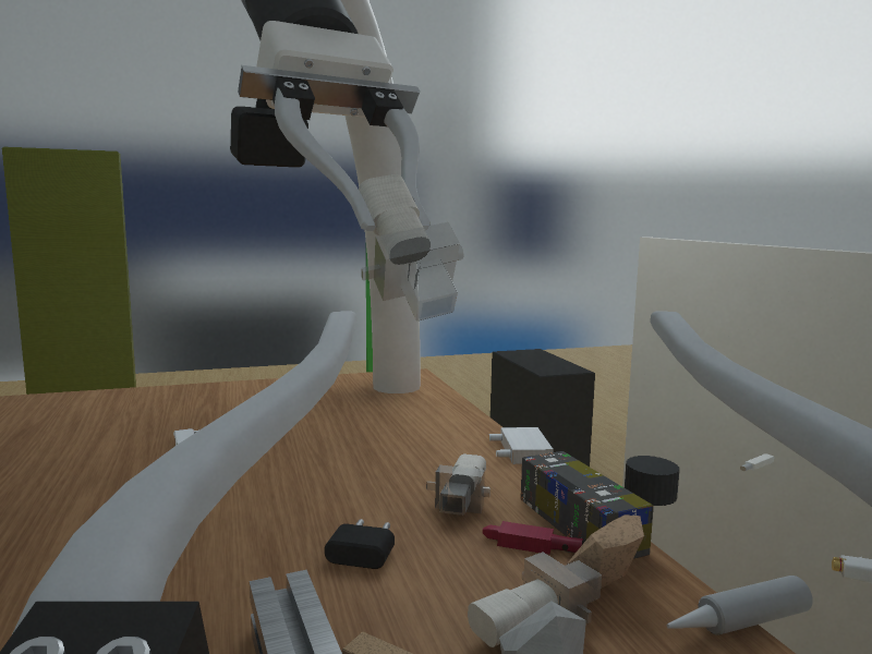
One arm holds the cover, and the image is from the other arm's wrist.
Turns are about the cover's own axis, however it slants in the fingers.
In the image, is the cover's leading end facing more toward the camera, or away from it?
toward
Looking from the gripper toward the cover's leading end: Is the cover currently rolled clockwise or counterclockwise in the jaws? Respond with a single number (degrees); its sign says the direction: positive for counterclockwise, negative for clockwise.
-15
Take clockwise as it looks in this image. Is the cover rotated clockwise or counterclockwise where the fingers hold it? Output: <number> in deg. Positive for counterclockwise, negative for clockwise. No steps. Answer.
15
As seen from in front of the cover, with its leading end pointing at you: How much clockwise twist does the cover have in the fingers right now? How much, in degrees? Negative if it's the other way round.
-15
